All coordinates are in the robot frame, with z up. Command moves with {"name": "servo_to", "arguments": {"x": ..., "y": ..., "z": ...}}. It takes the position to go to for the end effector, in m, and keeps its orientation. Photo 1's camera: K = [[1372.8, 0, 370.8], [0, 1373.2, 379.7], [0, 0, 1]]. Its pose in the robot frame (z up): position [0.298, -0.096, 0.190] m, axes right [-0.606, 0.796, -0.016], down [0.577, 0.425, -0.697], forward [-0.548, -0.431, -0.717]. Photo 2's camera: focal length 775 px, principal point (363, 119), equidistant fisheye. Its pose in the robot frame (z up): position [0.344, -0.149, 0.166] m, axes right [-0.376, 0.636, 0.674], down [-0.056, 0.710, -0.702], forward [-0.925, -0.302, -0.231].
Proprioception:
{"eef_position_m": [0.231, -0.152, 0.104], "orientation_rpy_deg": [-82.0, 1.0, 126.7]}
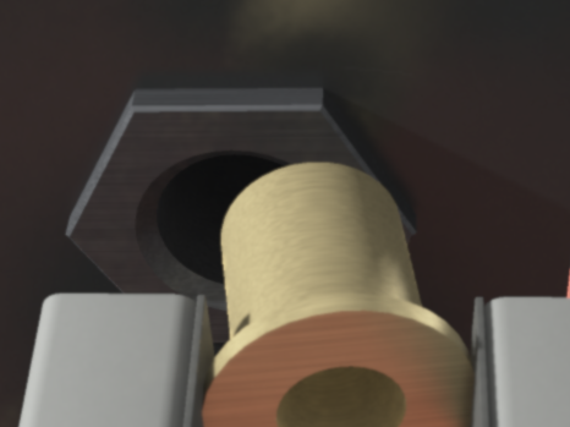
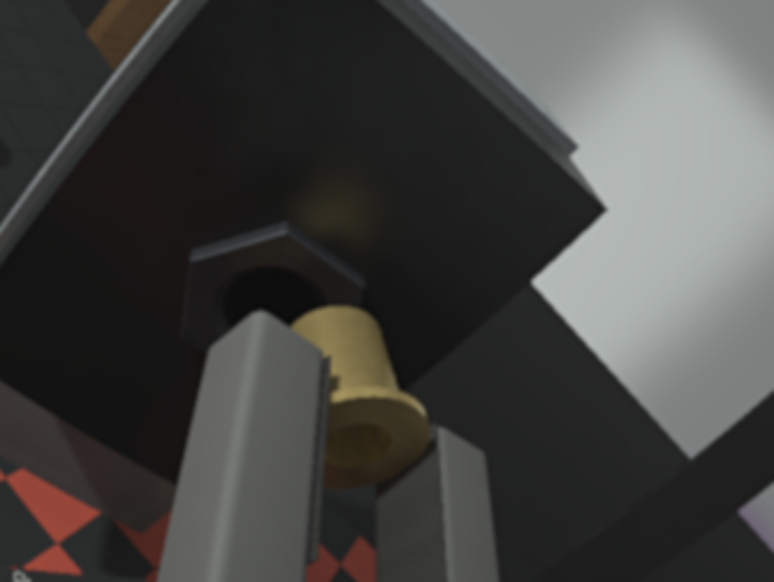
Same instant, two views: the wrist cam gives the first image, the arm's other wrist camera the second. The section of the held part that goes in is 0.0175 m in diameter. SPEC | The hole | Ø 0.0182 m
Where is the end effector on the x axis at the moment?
0.231
